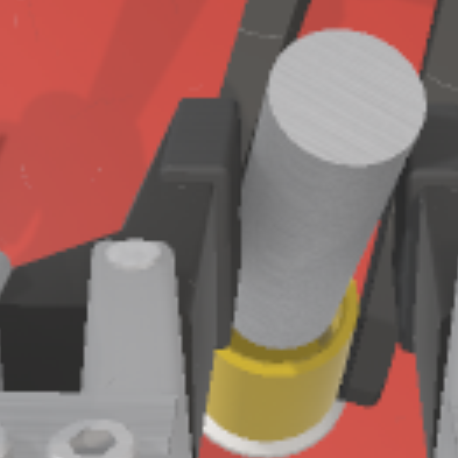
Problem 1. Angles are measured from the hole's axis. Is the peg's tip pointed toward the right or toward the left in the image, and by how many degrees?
Toward the left, 5°
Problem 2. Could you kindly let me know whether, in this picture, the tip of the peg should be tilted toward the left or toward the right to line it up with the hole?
The tip should be tilted toward the right.
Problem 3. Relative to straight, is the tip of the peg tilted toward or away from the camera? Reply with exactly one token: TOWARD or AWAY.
AWAY
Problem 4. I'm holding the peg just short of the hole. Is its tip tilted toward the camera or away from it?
Away from the camera.
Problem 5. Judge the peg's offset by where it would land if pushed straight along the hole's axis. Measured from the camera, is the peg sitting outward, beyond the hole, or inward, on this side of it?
Inward
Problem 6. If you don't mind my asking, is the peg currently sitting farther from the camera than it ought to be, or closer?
closer
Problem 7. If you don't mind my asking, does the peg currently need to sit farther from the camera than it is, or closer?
farther
